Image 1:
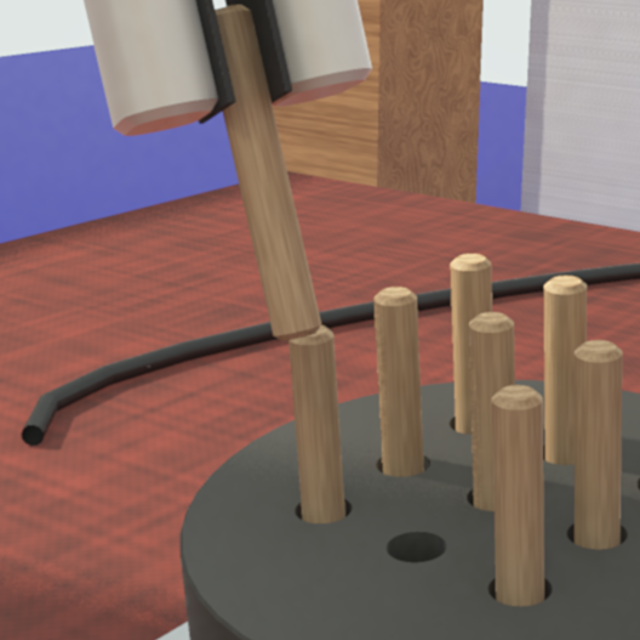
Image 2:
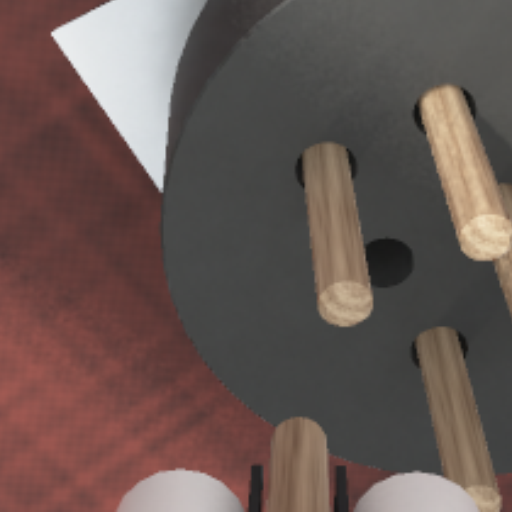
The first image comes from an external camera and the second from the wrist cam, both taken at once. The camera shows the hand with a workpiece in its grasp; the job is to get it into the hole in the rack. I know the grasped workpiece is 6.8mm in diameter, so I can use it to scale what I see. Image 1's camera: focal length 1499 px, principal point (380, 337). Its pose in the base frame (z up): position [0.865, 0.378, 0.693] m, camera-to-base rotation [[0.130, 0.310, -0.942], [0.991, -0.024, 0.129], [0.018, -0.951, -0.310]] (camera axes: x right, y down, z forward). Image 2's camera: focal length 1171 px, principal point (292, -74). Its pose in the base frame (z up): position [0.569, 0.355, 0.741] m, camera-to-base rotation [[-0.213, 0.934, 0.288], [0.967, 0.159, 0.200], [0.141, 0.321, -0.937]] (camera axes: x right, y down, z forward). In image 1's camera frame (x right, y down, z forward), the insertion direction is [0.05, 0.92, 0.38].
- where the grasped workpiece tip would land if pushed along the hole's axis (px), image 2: (284, 255)
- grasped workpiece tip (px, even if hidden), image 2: (299, 441)
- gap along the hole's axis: 36 mm
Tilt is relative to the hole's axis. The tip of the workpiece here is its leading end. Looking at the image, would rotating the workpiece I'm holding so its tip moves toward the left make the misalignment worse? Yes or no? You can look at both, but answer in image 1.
No
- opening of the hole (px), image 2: (384, 263)
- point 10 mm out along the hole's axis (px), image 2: (393, 307)
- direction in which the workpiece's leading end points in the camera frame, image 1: [0.22, 0.97, 0.09]
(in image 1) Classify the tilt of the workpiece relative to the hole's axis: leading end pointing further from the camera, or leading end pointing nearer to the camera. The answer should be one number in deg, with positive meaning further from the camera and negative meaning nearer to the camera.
-18
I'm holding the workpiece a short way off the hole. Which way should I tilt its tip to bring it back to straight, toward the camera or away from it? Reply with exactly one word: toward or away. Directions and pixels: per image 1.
away
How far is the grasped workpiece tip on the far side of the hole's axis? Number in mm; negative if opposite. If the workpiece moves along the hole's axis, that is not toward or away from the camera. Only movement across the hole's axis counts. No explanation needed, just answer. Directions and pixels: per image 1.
-3
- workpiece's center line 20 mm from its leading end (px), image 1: (266, 194)
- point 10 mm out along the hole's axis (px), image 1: (413, 487)
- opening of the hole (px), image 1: (416, 546)
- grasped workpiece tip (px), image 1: (299, 336)
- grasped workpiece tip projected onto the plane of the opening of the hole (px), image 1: (315, 562)
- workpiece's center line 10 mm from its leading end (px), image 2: (298, 483)
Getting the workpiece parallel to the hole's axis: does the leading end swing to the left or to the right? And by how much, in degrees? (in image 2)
1° left
